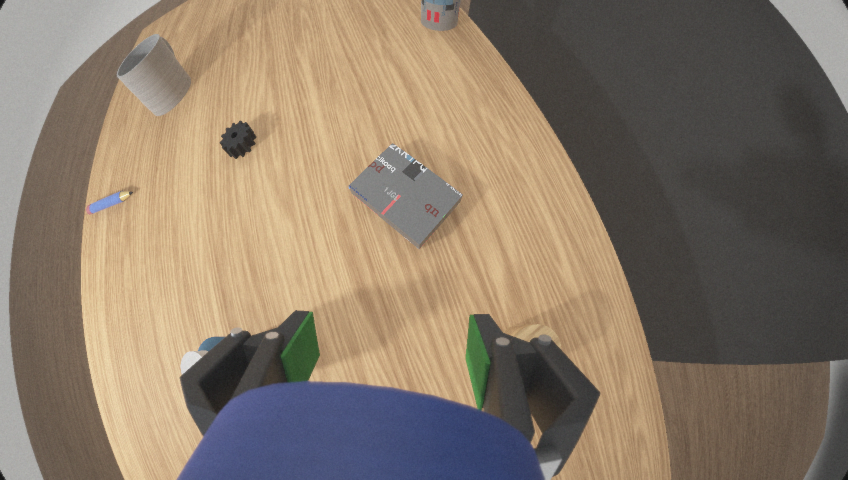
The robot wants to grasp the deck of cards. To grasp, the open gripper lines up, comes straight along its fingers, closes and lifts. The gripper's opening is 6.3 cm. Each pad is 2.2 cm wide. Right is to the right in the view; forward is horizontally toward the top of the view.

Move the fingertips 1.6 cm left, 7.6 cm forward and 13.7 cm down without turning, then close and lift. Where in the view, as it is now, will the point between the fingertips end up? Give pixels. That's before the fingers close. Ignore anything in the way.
(386, 243)

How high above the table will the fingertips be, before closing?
1.2 cm

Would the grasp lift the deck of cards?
No.

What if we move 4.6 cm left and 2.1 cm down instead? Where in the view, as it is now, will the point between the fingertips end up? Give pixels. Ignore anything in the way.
(303, 330)

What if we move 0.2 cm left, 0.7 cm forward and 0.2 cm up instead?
(384, 320)

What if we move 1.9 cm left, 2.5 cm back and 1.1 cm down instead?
(351, 387)

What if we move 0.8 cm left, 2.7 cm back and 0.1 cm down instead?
(371, 398)

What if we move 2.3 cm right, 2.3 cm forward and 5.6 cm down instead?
(436, 294)

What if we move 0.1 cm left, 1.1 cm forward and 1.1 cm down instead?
(390, 310)

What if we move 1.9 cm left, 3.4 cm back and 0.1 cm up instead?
(344, 414)
